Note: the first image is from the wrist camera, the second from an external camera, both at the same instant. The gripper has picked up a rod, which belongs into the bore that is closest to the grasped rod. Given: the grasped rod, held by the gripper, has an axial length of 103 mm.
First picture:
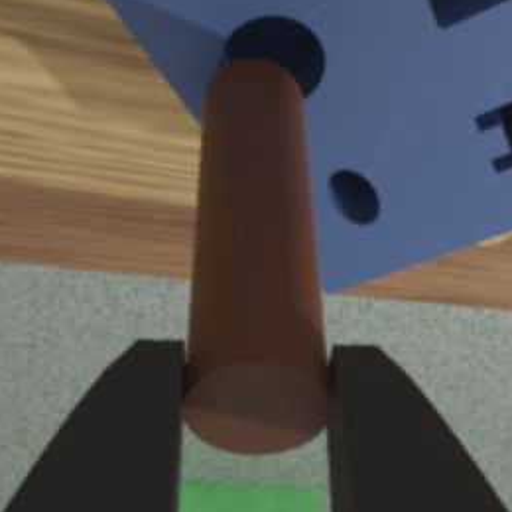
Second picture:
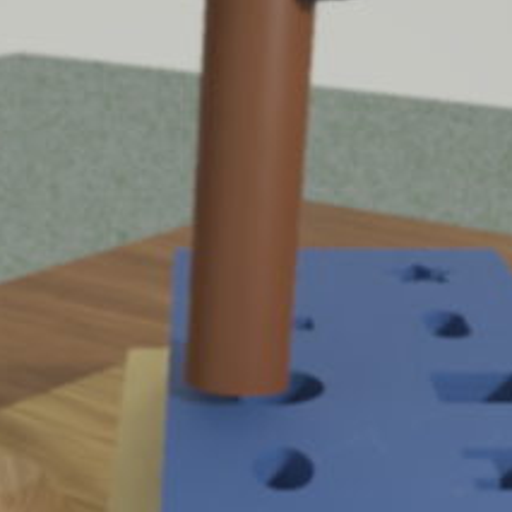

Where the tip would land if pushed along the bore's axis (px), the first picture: (253, 97)
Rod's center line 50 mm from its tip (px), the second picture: (248, 181)
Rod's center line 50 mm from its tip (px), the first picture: (255, 223)
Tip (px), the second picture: (236, 382)
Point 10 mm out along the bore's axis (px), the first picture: (273, 88)

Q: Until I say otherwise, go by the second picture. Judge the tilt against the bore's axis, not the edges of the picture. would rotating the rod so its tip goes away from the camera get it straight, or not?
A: yes

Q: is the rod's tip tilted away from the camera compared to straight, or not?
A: no
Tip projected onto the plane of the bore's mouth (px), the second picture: (235, 394)
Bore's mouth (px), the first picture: (272, 64)
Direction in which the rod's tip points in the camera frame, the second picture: [-0.05, 0.96, 0.27]

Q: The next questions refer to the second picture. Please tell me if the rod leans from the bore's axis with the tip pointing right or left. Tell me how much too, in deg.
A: Left, 3°

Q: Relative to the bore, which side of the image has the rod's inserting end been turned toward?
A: Left
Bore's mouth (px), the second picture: (271, 386)

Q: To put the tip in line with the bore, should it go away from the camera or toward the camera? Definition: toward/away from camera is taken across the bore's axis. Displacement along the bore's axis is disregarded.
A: Away

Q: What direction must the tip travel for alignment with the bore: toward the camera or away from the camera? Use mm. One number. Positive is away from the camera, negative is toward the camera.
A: +7
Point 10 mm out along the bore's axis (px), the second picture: (272, 349)
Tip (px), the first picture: (253, 105)
